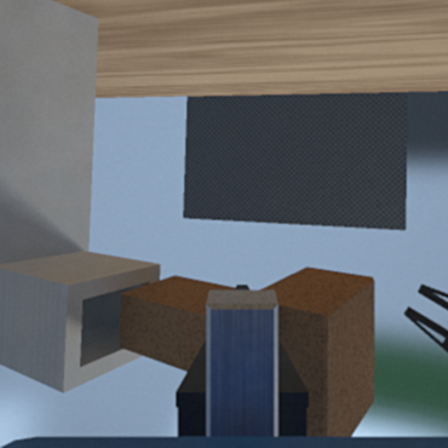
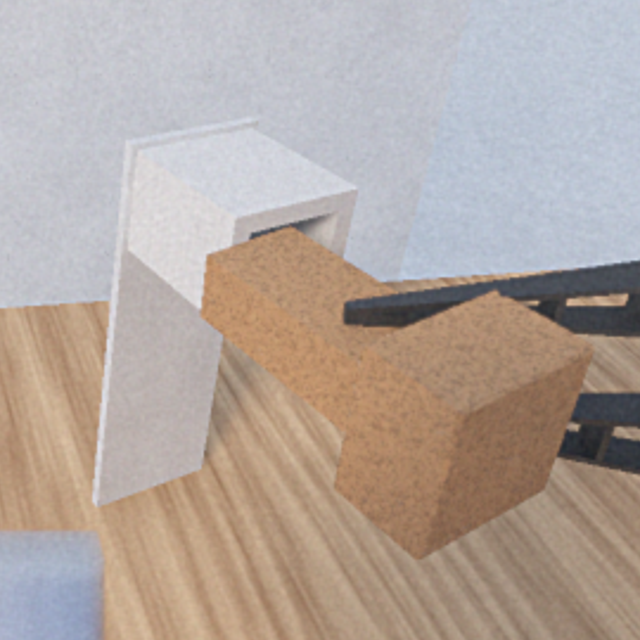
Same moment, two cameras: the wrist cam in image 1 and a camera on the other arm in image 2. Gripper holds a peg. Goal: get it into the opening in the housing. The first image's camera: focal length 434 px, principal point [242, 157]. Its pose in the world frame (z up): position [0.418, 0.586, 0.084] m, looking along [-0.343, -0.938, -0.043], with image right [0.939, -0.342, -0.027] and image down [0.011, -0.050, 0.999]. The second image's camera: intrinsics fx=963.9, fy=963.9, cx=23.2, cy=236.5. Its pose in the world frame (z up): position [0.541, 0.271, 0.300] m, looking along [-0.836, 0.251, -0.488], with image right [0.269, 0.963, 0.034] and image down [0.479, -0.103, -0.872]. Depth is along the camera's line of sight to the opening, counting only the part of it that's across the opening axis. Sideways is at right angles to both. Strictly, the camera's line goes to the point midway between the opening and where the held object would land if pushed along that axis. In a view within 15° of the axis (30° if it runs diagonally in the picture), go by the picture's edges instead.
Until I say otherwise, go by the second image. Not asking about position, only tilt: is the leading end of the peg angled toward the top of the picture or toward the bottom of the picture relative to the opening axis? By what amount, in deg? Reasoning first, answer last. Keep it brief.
Leading end at [245, 271]
50 mm back along its center line: [366, 356]
If it were straight, that would be at [362, 358]
The difference has a component of 3.8 px toward the top of the picture
At about 3.68 px/mm, that's 3.8 / 3.68 = 1.0 mm
Its rear end leans asin(1.0 / 50) = 1° that way, so its leading end points toward the bottom of the picture
So: down, 1°

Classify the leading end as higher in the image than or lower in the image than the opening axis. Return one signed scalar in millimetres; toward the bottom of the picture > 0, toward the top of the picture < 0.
+11.7

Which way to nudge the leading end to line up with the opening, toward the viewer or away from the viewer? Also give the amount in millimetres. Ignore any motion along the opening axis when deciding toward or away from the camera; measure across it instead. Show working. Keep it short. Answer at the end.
The second image: leading end at [245, 271], opening at [288, 256]
The first image: leading end at [149, 308], opening at [117, 320]
Let g be the gap along the axis, d the offset away from the second image's camera, and s the offset downward in the second image
s ≈ 11.7 mm
In the second image it looks -7.9 mm out along the axis: 0.79 g + 0.61 d - 0.01 s = -7.9
In the first image it looks 11.5 mm out along the axis: 0.72 g - 0.68 d + 0.16 s = 11.5
Solving: g = 0.6 mm, d = -13.5 mm
So: away, 13.5 mm

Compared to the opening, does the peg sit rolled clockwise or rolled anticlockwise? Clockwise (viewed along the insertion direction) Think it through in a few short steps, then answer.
Across its leading end, its midline runs from [241, 301] to [249, 240]
Matched to the opening, that would run from [240, 302] to [251, 239]
So it's rolled about 3° anticlockwise
So: anticlockwise

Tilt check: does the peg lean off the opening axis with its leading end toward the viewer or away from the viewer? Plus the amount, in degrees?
toward, 1°

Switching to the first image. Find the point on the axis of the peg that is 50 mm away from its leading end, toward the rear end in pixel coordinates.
[241, 333]

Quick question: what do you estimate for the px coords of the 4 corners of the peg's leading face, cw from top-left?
[120, 293], [174, 275], [174, 322], [120, 347]

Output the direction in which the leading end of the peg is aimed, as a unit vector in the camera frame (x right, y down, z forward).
[-0.83, 0.00, 0.55]

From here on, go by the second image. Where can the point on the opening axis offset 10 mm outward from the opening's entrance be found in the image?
[310, 271]

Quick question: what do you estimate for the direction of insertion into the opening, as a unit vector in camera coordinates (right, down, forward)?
[-0.46, -0.45, 0.77]

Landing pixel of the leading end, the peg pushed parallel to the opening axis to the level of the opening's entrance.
[244, 270]

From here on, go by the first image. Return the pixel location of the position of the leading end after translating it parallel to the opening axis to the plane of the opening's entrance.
[148, 308]
